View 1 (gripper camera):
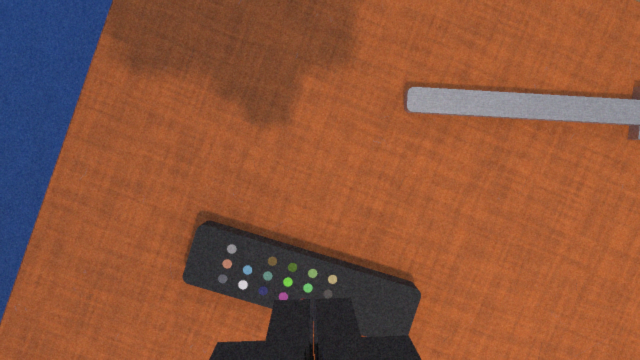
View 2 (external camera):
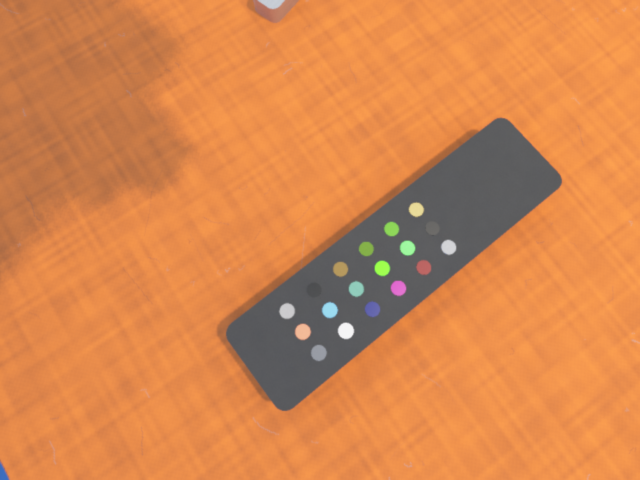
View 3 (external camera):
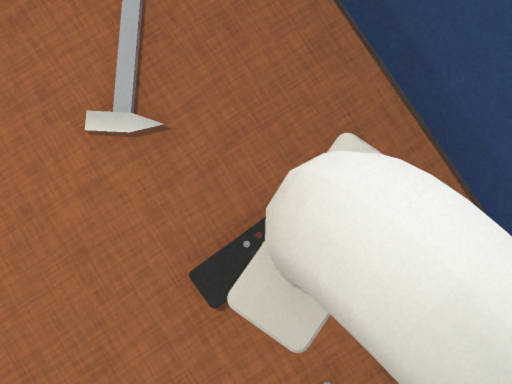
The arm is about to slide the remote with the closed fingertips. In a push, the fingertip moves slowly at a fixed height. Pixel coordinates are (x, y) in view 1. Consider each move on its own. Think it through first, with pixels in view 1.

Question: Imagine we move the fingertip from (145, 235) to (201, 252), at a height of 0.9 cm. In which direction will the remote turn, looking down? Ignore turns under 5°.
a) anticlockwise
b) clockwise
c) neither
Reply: Center of mass: (303, 282)
The line of the push goes through the center of mass.
That leaves almost no lever to turn it.
Answer: c

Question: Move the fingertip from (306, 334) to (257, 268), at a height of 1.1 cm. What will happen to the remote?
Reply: Center of mass: (303, 282)
Looking along the push, its line passes 2.2 cm left of the center of mass.
Pushing on the left turns it clockwise.
Answer: It slides, and turns clockwise by about 10° (seen from above).

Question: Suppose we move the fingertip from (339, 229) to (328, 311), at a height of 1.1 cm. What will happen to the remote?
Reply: Center of mass: (303, 282)
Looking along the push, its line passes 2.3 cm left of the center of mass.
Pushing on the left turns it clockwise.
Answer: It slides, and turns clockwise by about 30° (seen from above).

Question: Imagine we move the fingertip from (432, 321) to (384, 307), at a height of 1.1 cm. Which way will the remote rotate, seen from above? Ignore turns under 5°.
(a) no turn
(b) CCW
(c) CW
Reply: Center of mass: (303, 282)
The line of the push goes through the center of mass.
That leaves almost no lever to turn it.
Answer: a

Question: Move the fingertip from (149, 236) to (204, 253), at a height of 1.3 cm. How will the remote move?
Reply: Center of mass: (303, 282)
Looking along the push, its line passes 0.1 cm left of the center of mass.
That leaves almost no lever to turn it.
Answer: It slides along with almost no turn.
